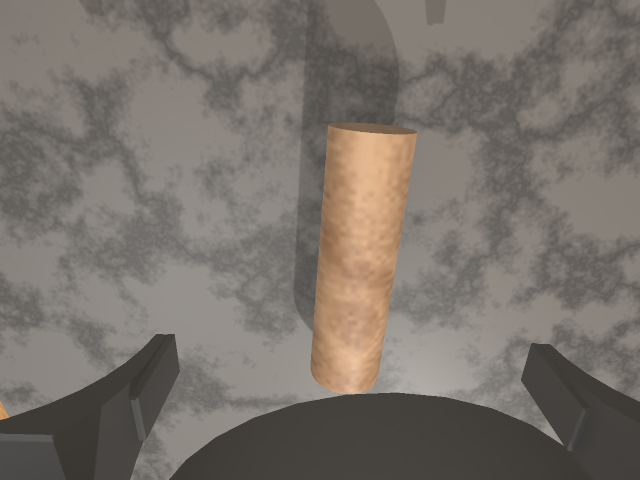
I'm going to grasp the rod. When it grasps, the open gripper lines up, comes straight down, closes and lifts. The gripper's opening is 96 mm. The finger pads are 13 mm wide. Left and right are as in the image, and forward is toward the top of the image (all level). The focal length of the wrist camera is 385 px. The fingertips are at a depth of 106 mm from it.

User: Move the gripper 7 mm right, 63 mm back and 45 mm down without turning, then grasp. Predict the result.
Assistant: The fingers miss it, and close on air.

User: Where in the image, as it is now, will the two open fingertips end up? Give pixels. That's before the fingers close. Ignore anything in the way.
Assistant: (249, 402) and (464, 407)
